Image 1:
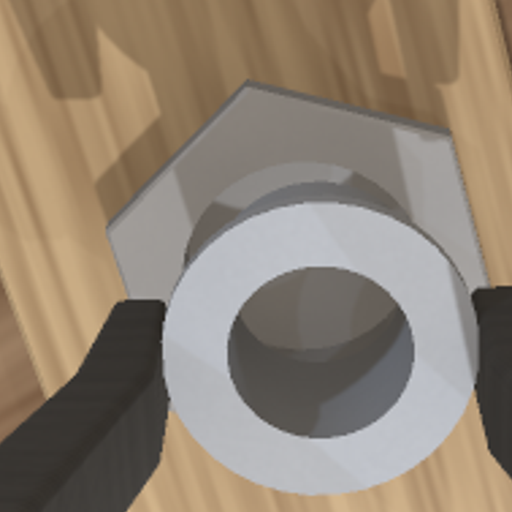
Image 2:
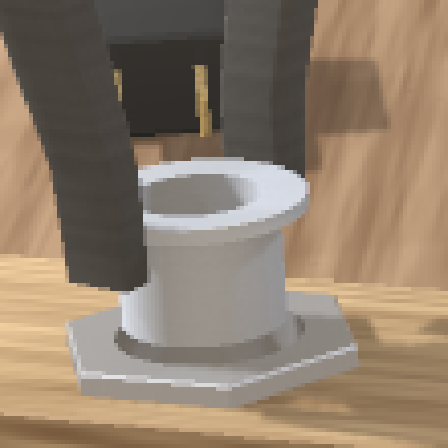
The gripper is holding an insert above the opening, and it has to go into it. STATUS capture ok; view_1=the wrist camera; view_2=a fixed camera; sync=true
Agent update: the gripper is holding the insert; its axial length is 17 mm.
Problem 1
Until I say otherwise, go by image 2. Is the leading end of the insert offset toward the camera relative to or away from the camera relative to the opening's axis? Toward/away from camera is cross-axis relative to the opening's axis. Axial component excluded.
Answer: Toward
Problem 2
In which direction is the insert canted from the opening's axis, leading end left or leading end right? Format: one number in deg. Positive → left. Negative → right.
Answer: 0
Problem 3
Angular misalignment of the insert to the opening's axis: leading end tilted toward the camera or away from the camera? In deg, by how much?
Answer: 0°
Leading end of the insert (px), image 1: (317, 283)
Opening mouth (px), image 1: (304, 279)
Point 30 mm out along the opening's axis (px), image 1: (307, 413)
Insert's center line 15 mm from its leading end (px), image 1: (320, 346)
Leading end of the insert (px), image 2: (205, 319)
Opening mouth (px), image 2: (210, 332)
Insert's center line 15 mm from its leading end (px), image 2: (196, 207)
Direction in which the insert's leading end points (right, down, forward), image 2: [0.08, 0.97, 0.23]
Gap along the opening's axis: 2.3 mm
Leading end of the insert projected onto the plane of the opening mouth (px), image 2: (206, 336)
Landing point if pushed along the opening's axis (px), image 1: (317, 275)
